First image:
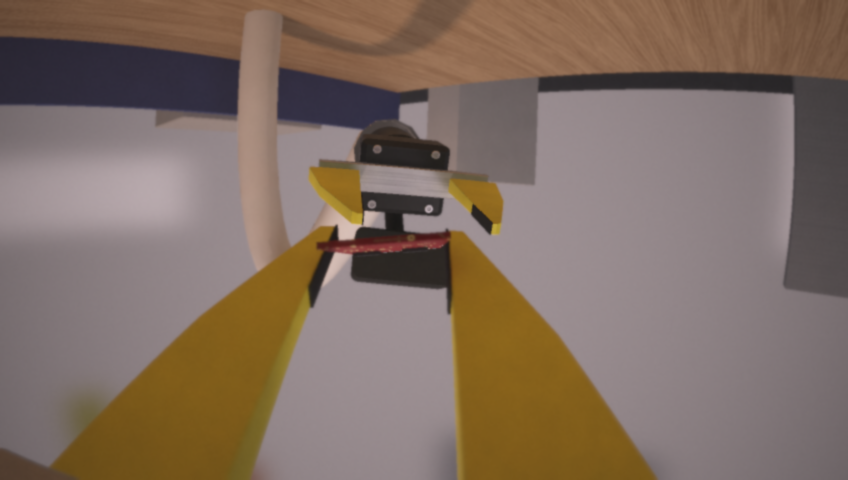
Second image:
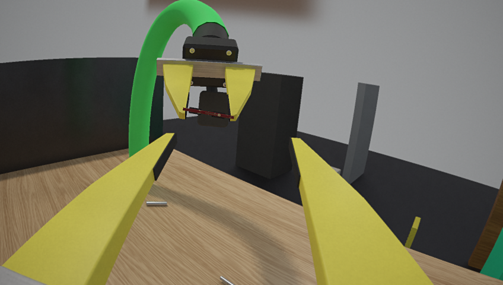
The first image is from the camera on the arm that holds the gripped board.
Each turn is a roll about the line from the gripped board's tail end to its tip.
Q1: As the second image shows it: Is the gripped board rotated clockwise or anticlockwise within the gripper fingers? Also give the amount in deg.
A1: clockwise, 7°
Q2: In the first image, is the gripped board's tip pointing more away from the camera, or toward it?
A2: away
